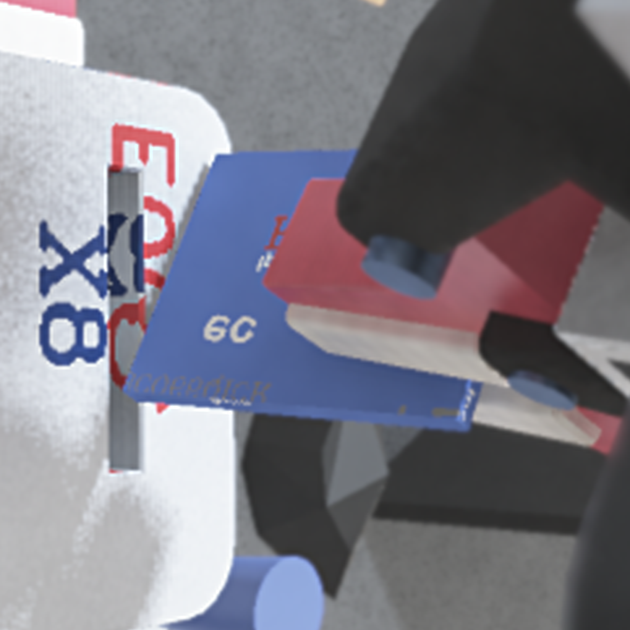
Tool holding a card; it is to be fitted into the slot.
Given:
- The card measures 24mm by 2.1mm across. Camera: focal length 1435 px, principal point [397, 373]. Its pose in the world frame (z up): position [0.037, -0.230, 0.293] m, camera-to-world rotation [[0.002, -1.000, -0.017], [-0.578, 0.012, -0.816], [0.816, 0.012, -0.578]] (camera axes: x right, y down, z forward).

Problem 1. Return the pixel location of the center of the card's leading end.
[175, 273]

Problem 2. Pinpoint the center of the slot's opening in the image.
[126, 321]

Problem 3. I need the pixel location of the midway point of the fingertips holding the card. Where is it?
[375, 298]

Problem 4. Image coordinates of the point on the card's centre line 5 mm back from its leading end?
[221, 275]

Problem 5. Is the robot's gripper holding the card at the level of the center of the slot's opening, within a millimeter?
yes

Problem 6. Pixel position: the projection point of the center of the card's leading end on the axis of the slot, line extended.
[131, 321]

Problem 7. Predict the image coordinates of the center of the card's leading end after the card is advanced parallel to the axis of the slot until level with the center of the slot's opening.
[170, 273]

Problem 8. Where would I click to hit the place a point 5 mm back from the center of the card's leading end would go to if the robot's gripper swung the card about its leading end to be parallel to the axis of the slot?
[218, 271]

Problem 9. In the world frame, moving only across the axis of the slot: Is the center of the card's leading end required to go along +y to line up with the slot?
yes

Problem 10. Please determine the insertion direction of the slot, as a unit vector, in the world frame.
[-0.01, 0.00, -1.00]

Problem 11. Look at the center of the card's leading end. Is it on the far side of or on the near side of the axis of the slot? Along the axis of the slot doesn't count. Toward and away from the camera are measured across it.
far side

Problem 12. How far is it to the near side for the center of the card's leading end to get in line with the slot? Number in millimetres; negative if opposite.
+6

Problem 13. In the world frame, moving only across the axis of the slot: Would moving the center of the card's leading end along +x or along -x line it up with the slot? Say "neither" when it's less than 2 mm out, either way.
-x

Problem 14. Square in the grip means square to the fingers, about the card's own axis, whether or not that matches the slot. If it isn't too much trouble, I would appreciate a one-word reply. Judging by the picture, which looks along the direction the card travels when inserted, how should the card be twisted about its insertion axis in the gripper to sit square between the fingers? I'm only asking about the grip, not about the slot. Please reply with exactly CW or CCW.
CCW

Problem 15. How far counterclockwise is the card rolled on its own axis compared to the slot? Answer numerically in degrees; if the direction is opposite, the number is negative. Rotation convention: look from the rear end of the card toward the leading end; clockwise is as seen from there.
-28.5

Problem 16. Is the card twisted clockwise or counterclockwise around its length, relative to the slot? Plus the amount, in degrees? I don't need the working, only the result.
clockwise, 28.5 degrees

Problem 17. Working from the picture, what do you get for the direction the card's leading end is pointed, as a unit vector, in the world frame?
[0.05, 0.09, -1.00]

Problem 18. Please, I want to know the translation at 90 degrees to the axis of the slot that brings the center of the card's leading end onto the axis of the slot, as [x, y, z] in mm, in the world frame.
[-4.2, 5.3, 0.0]

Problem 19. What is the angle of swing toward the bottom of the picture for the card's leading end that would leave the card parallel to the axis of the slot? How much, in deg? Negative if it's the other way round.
+3.4

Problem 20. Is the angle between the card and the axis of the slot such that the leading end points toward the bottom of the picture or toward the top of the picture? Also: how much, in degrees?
up, 3.4 degrees

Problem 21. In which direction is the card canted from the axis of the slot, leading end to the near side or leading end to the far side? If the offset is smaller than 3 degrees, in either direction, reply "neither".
near side

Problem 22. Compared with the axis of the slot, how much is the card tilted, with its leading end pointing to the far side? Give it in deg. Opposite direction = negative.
-4.8
